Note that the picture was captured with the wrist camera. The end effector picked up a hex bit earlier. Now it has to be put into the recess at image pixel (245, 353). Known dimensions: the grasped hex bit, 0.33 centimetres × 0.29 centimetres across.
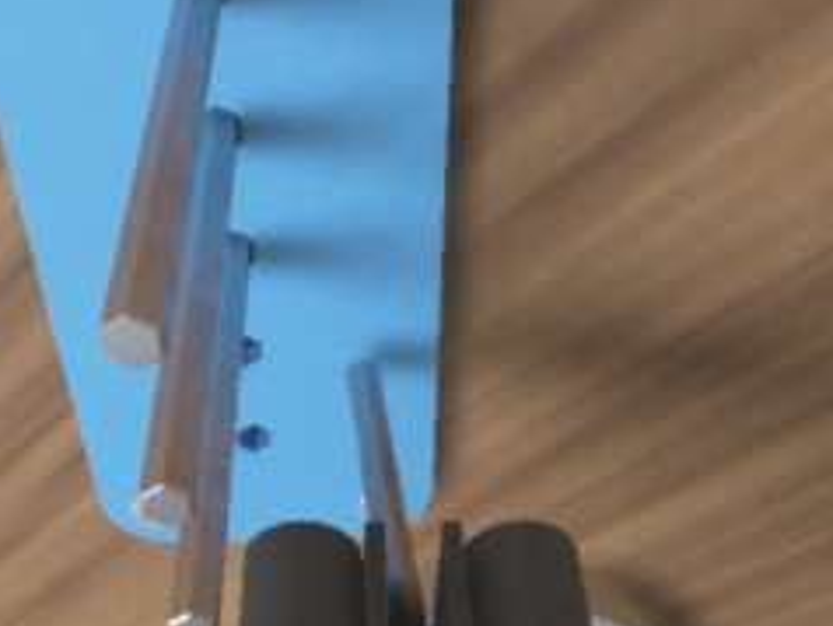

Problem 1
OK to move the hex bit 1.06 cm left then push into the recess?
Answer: Not yet. Tilt the hex bit's back end 6° left, pivoting on its tip. Roll it 2° counterclockwise, as seen from its back end. Then make that move, and guide it straight in.
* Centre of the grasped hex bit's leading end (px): (361, 372)
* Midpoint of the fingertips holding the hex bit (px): (408, 578)
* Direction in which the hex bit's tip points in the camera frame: [-0.10, -0.76, 0.64]
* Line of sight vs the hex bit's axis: 39°
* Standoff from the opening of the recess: 0.27 cm
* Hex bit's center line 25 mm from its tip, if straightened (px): (366, 579)
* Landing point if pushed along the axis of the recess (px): (360, 353)
